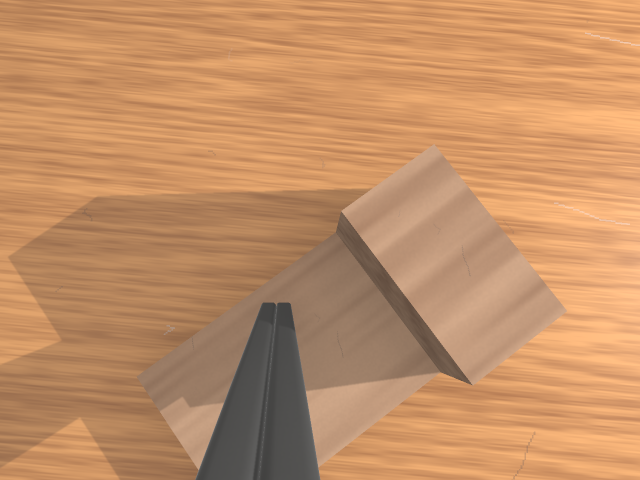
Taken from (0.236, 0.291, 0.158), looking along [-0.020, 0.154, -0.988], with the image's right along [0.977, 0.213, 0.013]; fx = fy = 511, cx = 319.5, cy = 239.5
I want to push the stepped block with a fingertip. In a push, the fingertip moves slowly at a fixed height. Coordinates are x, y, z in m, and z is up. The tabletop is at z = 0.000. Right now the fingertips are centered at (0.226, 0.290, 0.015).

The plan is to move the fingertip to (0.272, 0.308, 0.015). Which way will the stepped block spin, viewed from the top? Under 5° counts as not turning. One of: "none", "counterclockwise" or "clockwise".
clockwise

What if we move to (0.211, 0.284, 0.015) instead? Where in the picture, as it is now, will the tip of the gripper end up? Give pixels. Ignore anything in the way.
(220, 322)

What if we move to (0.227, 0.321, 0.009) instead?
(306, 213)

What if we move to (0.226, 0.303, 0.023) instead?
(285, 267)
